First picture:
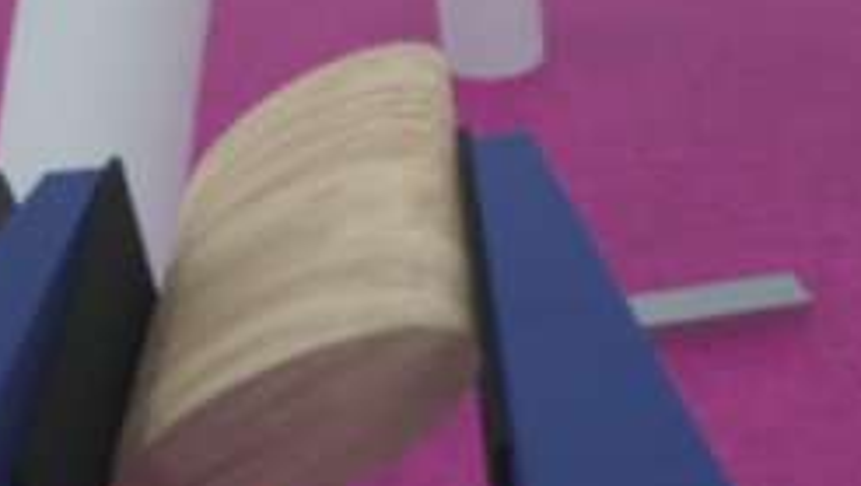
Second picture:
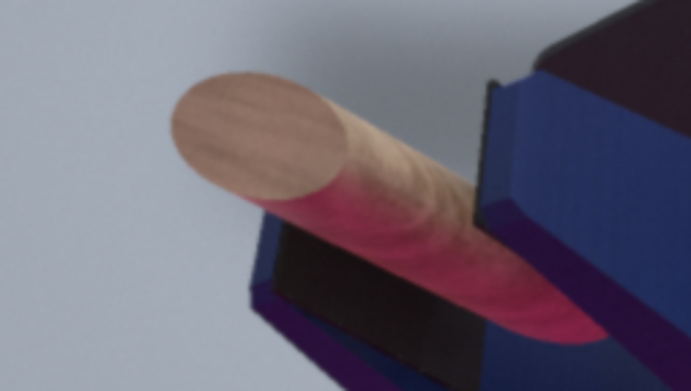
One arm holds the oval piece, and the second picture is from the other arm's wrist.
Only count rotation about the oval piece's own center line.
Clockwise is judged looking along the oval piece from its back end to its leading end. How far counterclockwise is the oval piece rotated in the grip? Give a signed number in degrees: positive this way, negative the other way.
30
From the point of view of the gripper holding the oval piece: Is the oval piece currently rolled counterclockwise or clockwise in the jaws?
Counterclockwise
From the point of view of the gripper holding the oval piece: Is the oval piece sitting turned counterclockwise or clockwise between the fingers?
Counterclockwise
